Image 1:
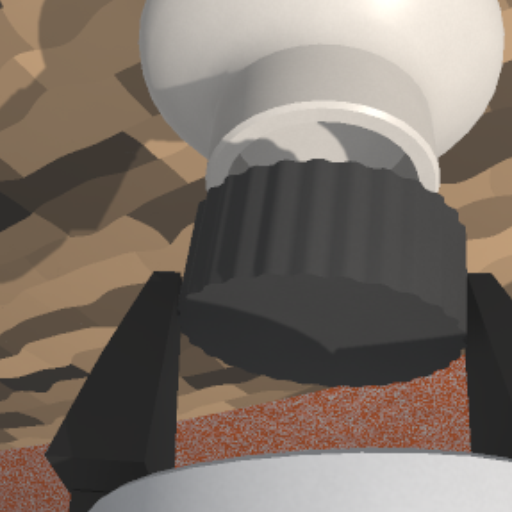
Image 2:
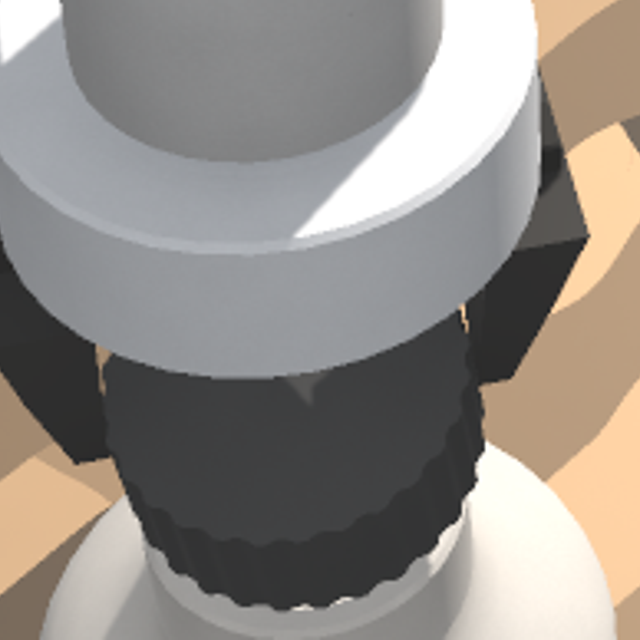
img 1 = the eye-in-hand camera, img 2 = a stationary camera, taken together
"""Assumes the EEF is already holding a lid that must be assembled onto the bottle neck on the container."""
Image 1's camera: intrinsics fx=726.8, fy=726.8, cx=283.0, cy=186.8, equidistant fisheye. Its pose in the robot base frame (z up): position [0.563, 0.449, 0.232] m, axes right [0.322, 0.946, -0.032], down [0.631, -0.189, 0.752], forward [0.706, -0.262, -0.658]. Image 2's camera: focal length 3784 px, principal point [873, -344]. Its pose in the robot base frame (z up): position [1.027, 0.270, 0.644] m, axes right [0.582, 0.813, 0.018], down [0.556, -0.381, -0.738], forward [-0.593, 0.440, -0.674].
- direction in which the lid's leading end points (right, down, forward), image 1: [0.12, -0.83, 0.55]
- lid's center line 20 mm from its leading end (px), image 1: [321, 325]
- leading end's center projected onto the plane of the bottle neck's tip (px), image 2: [312, 492]
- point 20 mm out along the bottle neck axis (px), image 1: [323, 264]
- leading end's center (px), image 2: [306, 443]
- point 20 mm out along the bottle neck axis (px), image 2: [293, 421]
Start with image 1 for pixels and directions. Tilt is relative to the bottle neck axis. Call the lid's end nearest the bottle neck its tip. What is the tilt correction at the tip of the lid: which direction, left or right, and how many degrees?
Left, 5.2°
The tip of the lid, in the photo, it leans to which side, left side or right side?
right
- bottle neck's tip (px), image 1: [322, 191]
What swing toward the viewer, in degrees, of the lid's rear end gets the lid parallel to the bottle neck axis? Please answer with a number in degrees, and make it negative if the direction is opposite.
7.3
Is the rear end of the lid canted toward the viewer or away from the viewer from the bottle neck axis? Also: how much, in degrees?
away, 7.3°
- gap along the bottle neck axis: 13.5 mm
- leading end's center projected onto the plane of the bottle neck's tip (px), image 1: [329, 191]
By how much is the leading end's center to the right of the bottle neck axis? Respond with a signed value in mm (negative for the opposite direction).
1.5
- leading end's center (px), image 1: [330, 239]
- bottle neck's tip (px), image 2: [303, 495]
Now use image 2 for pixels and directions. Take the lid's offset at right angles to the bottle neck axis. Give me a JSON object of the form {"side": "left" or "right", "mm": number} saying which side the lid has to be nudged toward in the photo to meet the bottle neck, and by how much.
{"side": "left", "mm": 1.5}
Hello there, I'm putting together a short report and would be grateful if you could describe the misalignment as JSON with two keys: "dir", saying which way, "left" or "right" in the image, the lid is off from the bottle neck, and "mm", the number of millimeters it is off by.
{"dir": "right", "mm": 1.5}
